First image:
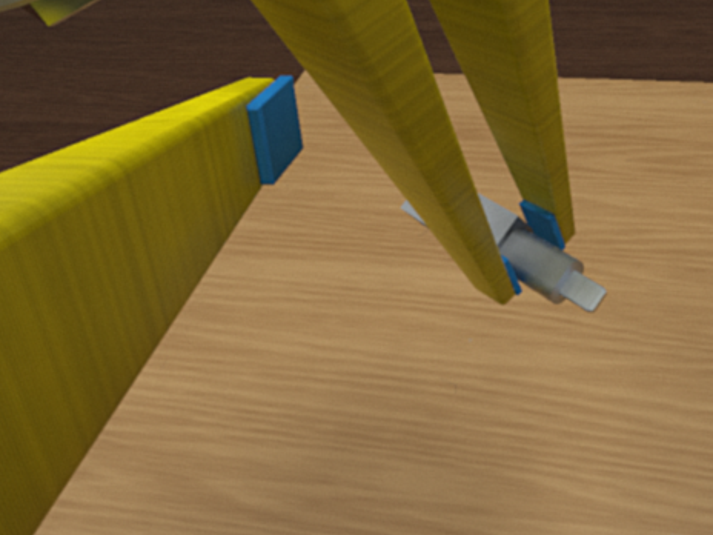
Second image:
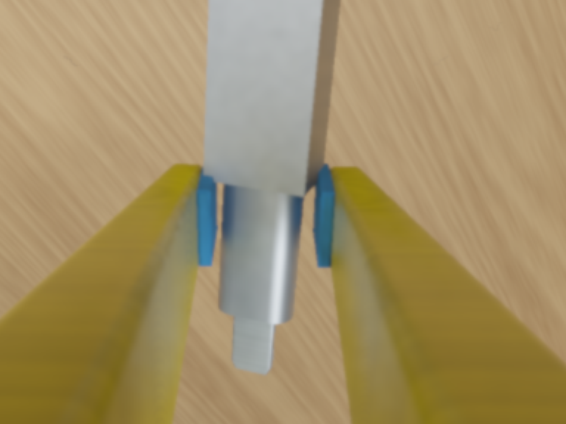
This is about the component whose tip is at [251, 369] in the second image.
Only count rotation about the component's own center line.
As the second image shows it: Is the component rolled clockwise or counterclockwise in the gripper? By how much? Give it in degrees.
clockwise, 17.9°
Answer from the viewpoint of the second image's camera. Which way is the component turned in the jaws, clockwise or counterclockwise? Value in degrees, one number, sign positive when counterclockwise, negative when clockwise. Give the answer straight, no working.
-17.9
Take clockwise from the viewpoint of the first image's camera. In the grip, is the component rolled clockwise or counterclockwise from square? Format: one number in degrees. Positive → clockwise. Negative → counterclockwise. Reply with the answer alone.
-17.9
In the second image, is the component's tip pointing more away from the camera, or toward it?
away
